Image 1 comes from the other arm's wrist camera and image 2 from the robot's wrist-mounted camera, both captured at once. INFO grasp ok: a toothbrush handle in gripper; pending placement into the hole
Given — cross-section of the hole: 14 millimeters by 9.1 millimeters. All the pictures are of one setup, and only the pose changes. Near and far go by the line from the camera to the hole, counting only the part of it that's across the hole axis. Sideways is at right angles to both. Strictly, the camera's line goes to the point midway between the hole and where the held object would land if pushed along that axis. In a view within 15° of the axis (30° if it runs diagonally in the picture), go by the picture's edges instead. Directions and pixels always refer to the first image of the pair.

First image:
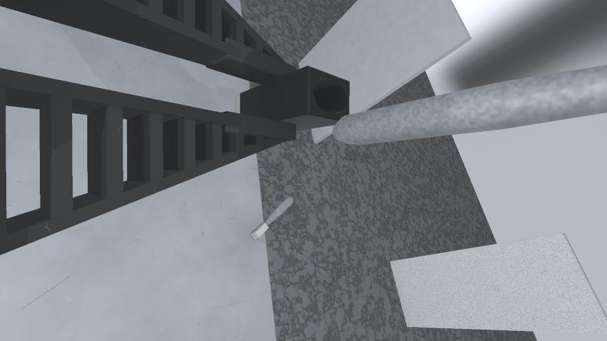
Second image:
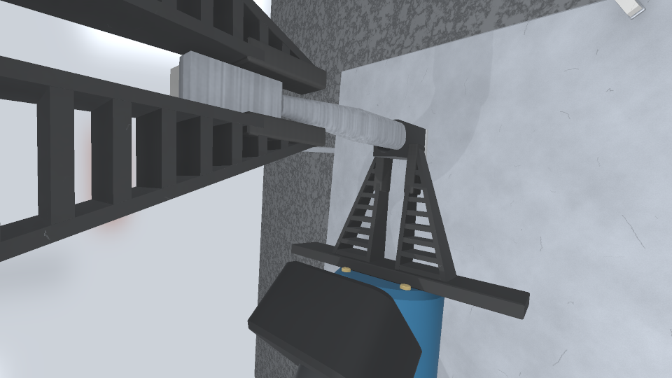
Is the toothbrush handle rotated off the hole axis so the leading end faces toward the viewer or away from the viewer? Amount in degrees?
toward, 1°
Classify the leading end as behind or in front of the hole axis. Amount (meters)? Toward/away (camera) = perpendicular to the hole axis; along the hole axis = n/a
in front, 0.0031 m
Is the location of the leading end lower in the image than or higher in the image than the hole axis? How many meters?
lower, 0.0105 m
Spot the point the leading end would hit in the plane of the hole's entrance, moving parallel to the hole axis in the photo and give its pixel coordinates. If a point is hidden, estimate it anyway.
(330, 134)
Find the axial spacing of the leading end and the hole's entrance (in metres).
0.0040 m

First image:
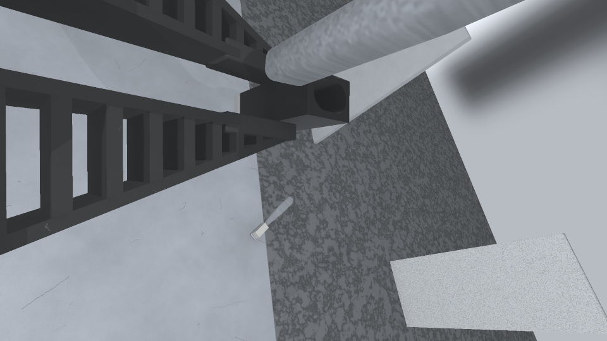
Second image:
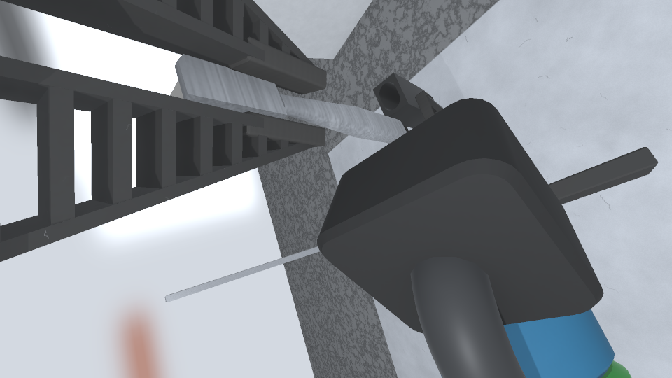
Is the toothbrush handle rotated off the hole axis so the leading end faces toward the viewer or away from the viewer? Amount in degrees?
0°
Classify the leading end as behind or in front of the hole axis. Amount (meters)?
in front, 0.0168 m
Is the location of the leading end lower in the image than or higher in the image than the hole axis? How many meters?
higher, 0.0098 m
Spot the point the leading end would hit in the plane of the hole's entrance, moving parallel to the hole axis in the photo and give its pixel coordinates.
(277, 72)
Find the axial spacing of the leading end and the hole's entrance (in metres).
0.0002 m

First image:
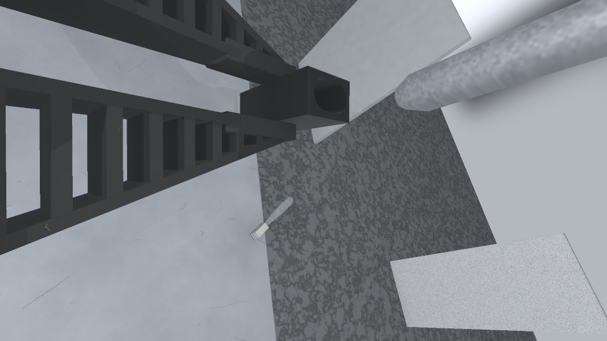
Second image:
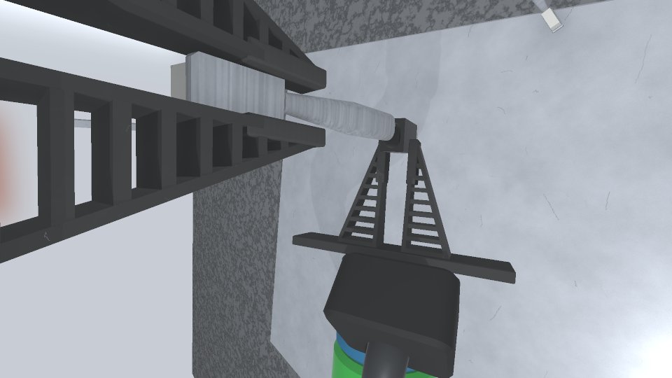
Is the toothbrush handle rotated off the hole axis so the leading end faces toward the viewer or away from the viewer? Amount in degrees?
toward, 3°
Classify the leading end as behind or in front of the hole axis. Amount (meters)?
behind, 0.0001 m
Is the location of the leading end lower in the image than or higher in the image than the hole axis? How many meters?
lower, 0.0048 m
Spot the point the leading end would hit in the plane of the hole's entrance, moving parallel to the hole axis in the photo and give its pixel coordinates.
(334, 112)
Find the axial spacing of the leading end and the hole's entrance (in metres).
0.0208 m
